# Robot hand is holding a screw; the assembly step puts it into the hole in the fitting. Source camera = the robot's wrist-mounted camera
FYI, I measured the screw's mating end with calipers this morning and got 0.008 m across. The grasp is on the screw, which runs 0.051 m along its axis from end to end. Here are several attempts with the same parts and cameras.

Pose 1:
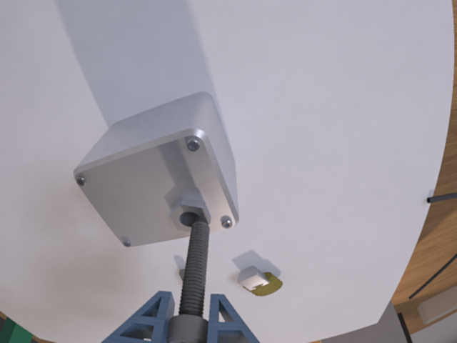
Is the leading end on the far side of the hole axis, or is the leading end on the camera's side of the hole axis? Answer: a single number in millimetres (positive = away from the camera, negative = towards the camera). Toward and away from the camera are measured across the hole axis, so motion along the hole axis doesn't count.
3.8

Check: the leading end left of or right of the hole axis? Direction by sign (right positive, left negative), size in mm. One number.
4.8

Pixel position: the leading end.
[200, 227]

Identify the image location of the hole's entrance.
[189, 219]

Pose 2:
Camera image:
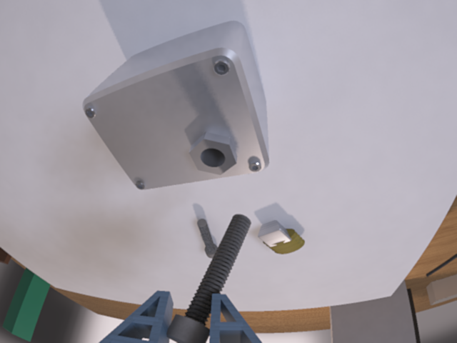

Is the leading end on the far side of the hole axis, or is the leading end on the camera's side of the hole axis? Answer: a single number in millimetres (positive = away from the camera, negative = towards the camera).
21.6

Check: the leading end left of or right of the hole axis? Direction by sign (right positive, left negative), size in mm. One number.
13.6

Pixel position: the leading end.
[242, 219]

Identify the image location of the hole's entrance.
[212, 158]

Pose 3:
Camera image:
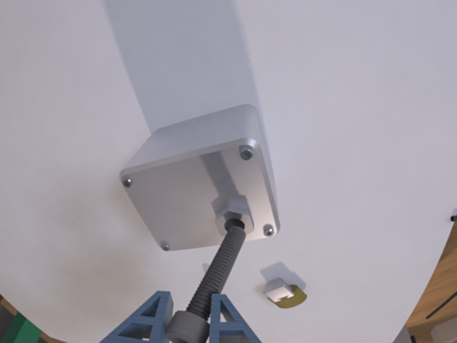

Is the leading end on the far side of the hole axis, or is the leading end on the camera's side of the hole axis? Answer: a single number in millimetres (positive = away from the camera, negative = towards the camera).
0.9

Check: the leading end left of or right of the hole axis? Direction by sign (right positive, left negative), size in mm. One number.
1.4

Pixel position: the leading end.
[237, 233]

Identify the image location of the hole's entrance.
[234, 226]

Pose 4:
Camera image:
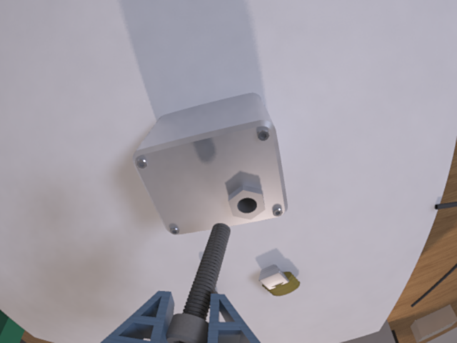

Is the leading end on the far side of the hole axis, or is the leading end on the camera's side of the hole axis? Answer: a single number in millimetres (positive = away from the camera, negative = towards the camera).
3.4

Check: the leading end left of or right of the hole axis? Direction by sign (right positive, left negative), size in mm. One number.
-11.1

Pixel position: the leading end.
[221, 229]

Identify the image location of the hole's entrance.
[247, 205]

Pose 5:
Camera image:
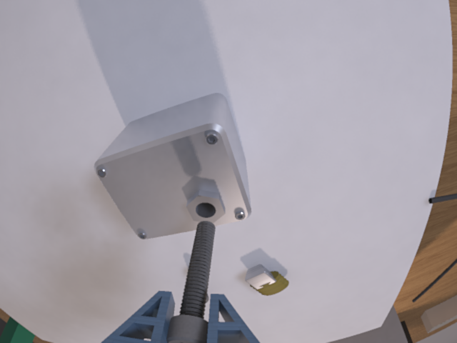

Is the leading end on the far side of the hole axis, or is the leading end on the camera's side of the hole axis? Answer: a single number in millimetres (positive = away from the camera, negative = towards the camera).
2.4

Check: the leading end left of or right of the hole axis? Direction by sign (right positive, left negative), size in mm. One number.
1.0

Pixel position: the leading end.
[206, 227]

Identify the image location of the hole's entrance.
[205, 210]

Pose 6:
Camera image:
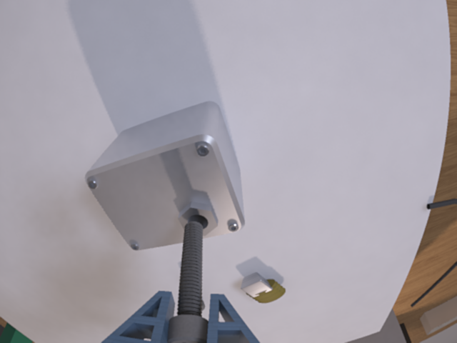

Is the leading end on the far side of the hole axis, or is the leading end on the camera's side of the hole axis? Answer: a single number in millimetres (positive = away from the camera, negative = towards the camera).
0.8

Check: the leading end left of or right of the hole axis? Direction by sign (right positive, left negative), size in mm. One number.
-1.4

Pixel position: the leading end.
[193, 227]

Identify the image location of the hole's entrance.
[197, 222]

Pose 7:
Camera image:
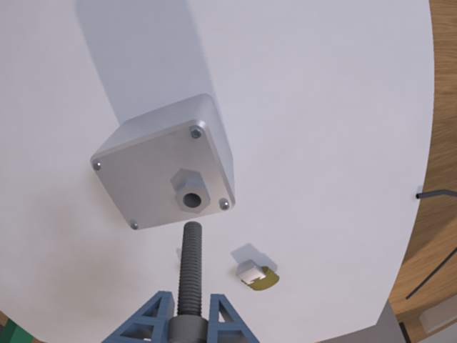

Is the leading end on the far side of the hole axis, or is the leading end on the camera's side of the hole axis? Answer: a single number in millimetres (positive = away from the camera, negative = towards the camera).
0.8

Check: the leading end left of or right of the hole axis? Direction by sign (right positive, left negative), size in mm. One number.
2.2

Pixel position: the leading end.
[192, 227]

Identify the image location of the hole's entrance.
[192, 200]

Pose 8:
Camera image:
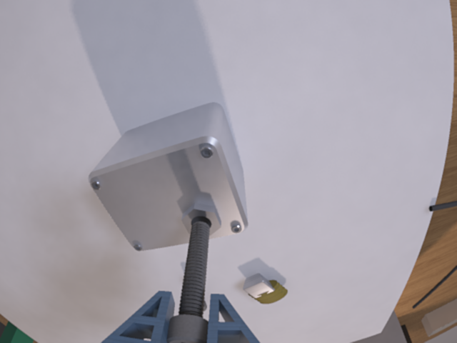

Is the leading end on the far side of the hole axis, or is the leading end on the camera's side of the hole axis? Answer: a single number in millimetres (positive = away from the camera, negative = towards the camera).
0.0

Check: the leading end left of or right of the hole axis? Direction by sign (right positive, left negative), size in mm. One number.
0.0

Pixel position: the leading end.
[200, 227]

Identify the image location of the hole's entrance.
[201, 223]
